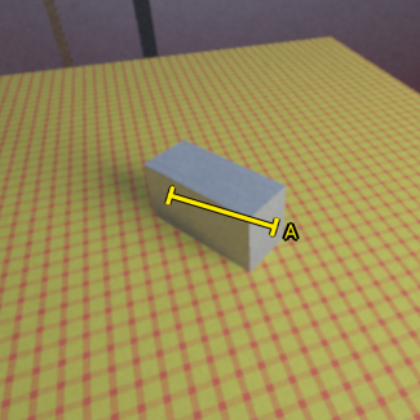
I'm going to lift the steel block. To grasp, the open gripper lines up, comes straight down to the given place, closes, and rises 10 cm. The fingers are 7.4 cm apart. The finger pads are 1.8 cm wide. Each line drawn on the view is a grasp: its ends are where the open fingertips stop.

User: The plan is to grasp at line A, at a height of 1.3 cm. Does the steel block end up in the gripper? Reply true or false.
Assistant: false
